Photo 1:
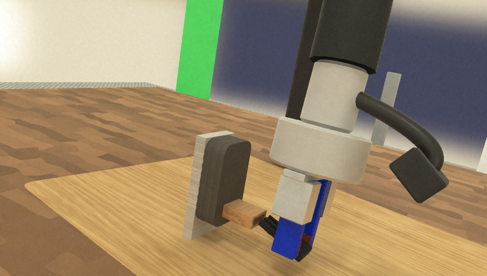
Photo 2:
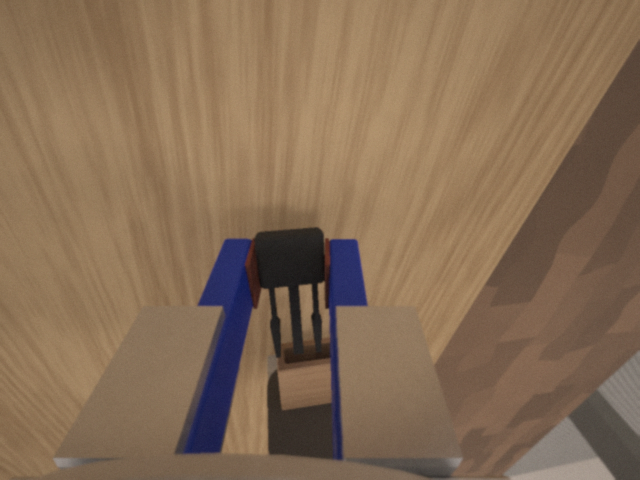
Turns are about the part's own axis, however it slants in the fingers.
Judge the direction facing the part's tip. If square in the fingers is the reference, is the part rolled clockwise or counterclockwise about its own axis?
clockwise
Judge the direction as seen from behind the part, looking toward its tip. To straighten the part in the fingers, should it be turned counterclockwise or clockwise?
clockwise
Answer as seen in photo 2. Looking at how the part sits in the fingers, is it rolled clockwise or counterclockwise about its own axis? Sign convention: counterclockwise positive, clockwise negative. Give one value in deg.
+8
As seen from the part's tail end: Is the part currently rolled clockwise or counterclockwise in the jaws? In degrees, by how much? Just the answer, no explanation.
8 degrees counterclockwise
